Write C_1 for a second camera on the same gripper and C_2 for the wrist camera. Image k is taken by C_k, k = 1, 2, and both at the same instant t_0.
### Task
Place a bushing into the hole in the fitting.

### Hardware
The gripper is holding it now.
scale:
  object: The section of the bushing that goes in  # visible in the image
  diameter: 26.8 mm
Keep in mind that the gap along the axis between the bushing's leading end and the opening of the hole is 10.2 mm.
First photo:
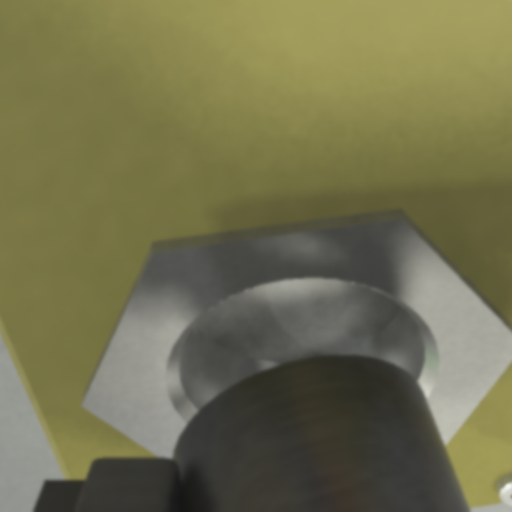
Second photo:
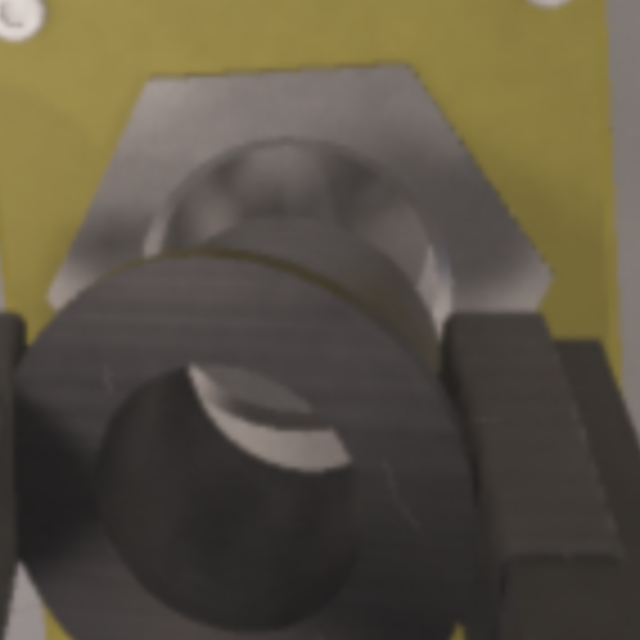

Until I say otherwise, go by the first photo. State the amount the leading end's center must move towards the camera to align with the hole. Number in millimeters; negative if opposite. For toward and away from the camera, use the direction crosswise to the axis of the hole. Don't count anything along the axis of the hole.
-2
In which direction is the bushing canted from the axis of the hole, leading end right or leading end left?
left
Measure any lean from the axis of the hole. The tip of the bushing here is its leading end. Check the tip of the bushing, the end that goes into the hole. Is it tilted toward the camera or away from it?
Toward the camera
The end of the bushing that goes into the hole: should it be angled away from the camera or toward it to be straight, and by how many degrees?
Away from the camera, 3°
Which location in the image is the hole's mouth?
(304, 375)
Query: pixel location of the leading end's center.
(302, 440)
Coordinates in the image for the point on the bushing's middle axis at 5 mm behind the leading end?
(314, 482)
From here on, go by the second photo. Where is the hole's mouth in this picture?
(294, 287)
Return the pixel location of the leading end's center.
(295, 361)
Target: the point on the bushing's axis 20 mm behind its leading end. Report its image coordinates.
(236, 478)
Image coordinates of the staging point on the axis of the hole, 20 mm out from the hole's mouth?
(281, 394)
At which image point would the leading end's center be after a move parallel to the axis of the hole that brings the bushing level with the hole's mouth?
(301, 309)
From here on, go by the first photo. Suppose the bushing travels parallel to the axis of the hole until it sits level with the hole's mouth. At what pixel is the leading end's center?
(297, 362)
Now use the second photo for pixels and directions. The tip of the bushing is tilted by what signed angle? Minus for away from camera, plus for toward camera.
-2°
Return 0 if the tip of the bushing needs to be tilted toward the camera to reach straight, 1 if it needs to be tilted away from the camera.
0
